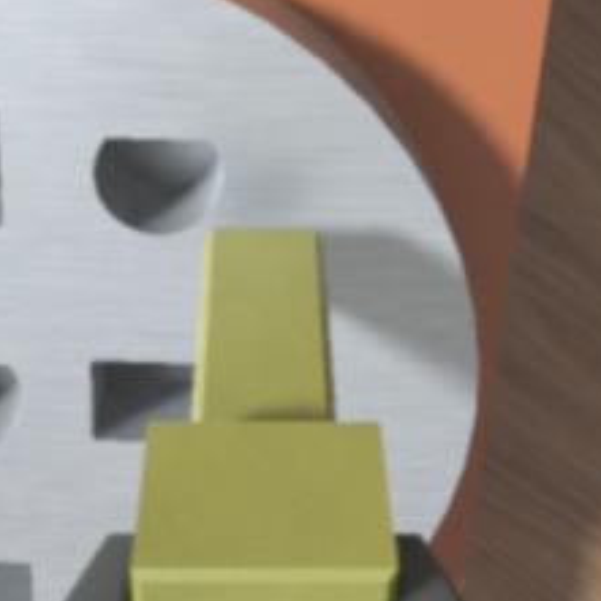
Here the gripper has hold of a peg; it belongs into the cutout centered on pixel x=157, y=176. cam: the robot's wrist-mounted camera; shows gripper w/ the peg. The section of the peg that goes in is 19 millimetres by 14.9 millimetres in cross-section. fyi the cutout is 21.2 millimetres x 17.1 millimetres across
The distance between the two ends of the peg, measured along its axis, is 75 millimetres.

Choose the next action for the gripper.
Tilt the peg's tail end 8.8 deg nearer to the camera, pivoting on its leading end. Twist it 2.7 deg clockwise, as seen from its tail end. Move the peg 17.9 mm to the left and 6.7 mm nearer to the camera. Then push it straight in.
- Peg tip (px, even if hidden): [264, 254]
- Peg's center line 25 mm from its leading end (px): [264, 356]
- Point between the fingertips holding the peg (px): [264, 567]
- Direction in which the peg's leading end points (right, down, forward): [0.00, -0.56, 0.83]
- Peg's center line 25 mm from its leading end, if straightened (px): [266, 333]
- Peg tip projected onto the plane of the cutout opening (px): [263, 221]
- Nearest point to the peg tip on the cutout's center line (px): [152, 206]
